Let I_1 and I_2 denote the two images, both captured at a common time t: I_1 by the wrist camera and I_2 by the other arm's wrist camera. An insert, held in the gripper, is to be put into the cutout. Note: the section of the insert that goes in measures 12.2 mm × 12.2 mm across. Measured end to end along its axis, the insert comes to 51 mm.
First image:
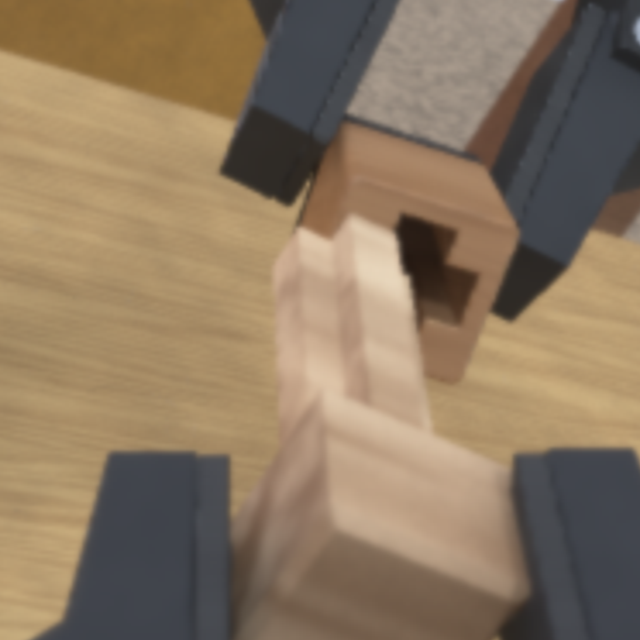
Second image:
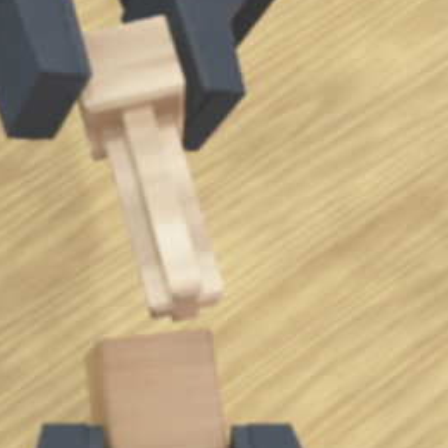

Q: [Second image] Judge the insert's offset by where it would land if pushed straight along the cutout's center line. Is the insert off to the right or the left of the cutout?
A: It's off to the right.
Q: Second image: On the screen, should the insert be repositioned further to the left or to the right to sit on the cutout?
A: It should be repositioned further to the left.
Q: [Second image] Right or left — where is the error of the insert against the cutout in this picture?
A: Right
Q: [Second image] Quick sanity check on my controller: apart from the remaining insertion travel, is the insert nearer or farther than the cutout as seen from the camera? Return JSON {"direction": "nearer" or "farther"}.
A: {"direction": "farther"}
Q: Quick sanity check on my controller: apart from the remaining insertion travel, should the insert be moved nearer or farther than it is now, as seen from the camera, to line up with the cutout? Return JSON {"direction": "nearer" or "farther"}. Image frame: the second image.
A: {"direction": "nearer"}
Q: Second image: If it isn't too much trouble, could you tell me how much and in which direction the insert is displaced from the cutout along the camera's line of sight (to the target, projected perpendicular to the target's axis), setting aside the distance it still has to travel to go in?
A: 0.9 mm away from the camera
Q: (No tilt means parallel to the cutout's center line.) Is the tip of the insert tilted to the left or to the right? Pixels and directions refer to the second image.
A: The tip is tilted to the right.
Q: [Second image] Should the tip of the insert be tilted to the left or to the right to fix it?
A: The tip should be tilted to the left.
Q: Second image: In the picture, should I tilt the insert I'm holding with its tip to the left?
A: Yes
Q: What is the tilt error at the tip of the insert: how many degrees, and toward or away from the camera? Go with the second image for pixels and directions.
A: 12° toward the camera
